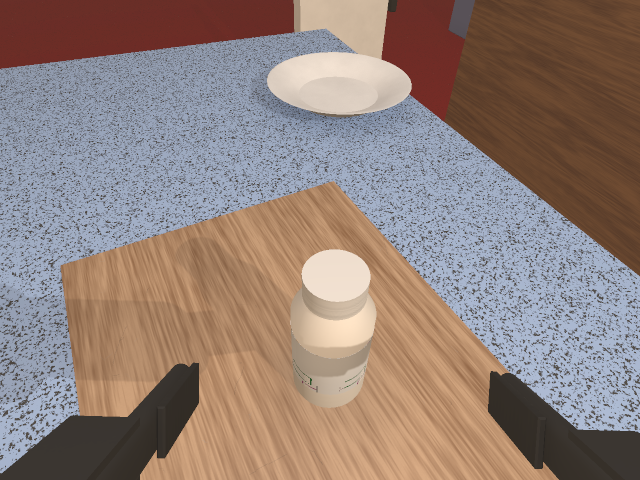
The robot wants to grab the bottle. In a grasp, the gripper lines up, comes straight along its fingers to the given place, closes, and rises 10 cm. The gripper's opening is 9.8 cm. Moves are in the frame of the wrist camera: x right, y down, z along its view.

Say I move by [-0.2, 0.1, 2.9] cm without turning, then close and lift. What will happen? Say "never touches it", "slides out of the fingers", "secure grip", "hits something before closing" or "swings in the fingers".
never touches it
